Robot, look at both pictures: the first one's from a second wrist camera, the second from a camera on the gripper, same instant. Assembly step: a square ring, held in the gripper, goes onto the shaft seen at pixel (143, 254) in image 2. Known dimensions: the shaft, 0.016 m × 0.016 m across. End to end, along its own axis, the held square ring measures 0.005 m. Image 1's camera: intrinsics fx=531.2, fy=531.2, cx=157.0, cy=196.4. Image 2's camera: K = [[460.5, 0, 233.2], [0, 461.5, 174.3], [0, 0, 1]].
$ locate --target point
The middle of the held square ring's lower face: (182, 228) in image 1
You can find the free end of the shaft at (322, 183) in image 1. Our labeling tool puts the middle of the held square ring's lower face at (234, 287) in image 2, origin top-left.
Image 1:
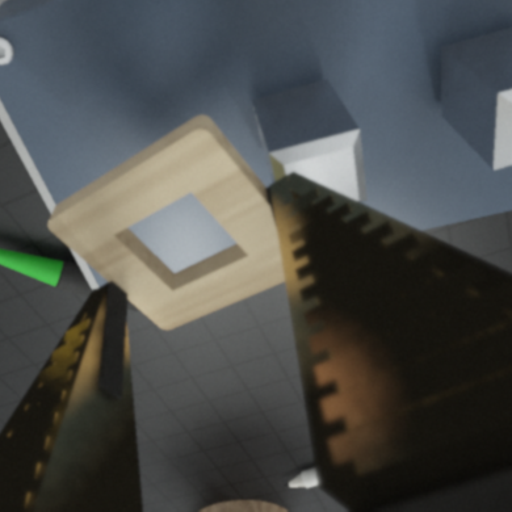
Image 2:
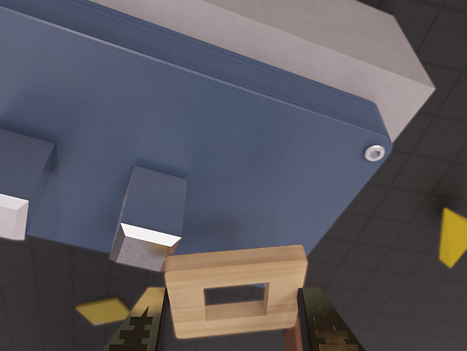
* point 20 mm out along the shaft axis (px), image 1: (355, 257)
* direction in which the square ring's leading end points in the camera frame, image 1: [0.11, -0.61, 0.78]
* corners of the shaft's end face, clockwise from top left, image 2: (125, 235), (170, 246), (159, 271), (116, 262)
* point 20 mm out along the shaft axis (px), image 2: (130, 323)
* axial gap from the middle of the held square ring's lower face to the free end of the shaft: 3.6 mm
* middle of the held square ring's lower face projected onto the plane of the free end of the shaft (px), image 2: (234, 276)
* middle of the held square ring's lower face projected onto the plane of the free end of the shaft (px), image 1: (182, 216)
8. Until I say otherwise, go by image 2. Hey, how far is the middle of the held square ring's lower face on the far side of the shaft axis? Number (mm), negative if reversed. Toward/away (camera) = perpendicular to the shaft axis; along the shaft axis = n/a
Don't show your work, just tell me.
7.0
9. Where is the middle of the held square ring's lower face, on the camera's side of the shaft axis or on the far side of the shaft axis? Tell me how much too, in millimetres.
far side, 7.0 mm
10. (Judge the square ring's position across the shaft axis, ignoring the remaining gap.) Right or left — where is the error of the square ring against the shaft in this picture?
Right
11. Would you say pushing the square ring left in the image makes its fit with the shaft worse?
No
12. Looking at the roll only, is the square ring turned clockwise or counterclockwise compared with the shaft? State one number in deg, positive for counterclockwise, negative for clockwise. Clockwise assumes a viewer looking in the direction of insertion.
21
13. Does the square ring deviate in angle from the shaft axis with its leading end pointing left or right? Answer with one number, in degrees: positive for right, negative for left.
-6
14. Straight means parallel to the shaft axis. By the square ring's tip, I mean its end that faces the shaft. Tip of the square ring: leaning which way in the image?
Left
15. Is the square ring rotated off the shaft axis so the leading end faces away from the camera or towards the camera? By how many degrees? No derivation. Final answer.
towards, 1°
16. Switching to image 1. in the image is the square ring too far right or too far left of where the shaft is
too far left
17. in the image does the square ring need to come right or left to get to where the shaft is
right
